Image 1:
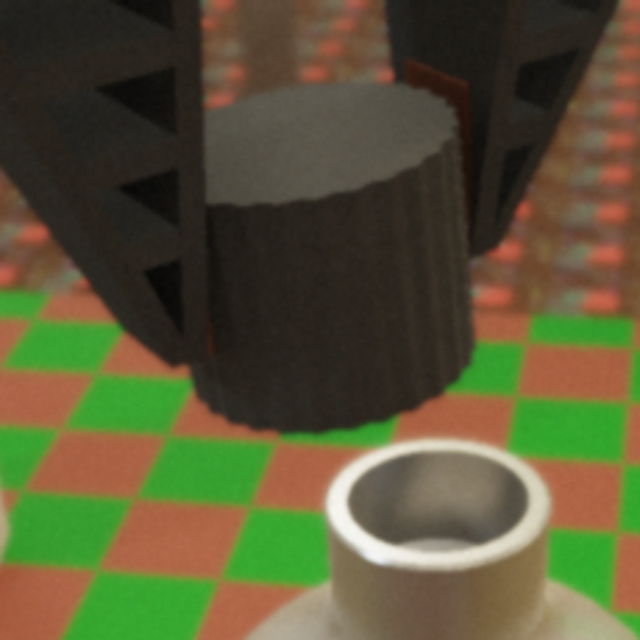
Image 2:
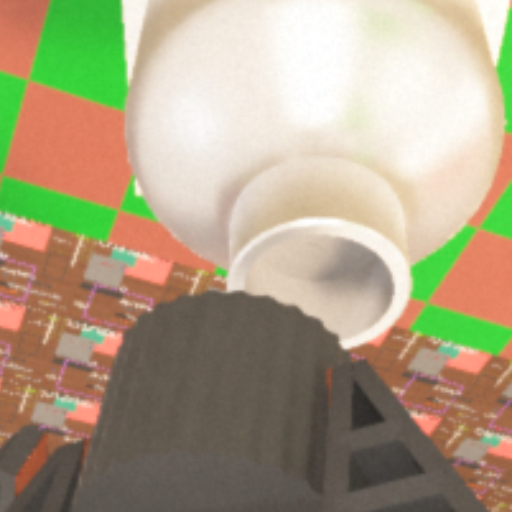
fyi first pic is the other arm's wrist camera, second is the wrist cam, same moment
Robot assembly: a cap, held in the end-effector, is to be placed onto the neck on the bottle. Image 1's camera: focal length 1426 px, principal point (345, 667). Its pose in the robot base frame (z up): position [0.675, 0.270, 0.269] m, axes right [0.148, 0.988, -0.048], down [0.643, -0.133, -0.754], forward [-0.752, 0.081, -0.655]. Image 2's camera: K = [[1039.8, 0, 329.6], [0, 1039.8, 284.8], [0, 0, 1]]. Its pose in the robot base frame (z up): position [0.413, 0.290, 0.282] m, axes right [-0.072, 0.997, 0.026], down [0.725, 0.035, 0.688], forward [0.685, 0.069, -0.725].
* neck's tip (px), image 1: (437, 498)
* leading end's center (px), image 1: (333, 358)
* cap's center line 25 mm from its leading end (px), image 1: (300, 151)
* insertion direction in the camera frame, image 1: [0.05, 0.75, 0.65]
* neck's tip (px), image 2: (319, 291)
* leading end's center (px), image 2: (236, 379)
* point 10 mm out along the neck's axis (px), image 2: (320, 338)
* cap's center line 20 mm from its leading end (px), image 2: (217, 496)
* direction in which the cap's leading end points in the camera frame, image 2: [0.06, -0.67, 0.74]
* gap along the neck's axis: 20.5 mm
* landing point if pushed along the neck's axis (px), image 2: (241, 279)
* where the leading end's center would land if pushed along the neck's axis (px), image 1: (341, 501)
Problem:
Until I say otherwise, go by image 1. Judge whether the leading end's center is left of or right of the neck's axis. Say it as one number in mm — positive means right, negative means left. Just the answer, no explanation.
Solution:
-12.3
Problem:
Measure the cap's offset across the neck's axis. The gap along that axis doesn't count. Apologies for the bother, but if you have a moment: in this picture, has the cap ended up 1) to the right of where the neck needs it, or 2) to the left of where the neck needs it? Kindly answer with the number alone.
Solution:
2
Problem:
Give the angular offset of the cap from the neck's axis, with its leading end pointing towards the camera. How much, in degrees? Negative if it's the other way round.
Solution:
1
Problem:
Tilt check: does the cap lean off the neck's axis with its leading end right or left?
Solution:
right
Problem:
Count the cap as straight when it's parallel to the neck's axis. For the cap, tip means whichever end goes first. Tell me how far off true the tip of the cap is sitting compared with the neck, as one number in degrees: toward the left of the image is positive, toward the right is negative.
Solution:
-5°
